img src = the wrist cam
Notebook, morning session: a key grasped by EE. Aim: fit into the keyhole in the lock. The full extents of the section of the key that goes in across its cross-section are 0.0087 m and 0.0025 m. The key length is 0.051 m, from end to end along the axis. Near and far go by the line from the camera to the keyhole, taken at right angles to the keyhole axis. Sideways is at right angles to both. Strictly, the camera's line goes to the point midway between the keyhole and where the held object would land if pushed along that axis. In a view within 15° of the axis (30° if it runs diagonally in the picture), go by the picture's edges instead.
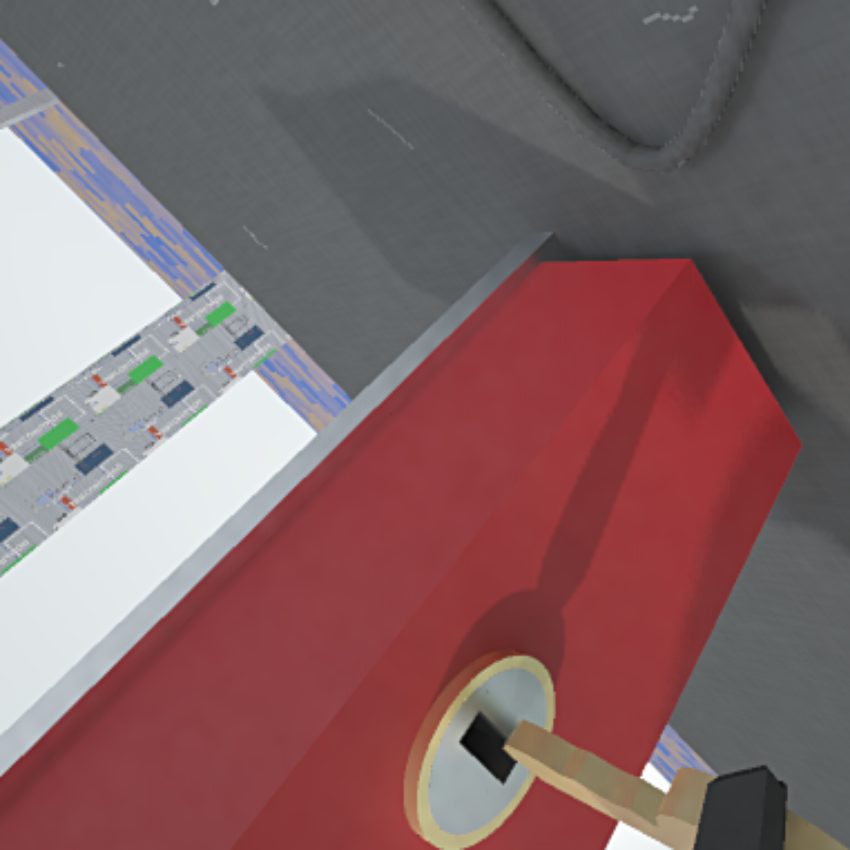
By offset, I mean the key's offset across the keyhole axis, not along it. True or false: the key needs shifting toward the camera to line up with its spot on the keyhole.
True
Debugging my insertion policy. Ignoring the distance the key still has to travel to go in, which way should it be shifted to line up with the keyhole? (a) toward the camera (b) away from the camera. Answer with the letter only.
a
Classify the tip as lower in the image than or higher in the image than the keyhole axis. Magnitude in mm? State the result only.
higher, 1 mm
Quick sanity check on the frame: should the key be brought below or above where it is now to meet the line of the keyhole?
Below
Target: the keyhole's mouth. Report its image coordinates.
(491, 747)
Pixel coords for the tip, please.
(516, 740)
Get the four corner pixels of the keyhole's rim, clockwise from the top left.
(479, 709), (522, 752), (503, 785), (458, 742)
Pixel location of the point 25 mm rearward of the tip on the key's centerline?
(667, 816)
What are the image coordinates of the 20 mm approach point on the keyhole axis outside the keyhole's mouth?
(606, 809)
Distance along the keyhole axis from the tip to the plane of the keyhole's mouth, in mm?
2 mm
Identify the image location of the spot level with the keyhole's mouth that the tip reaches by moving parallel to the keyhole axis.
(508, 736)
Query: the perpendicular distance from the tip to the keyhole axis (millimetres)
2 mm
